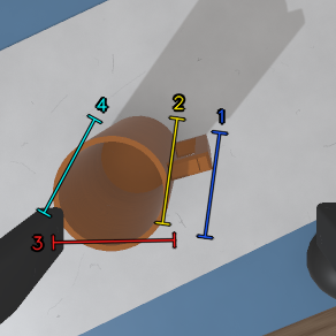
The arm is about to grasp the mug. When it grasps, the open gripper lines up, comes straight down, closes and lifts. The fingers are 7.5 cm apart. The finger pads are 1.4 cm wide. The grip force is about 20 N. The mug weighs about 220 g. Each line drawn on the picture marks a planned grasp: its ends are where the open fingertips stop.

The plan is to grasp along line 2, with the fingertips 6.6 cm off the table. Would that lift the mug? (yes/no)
yes
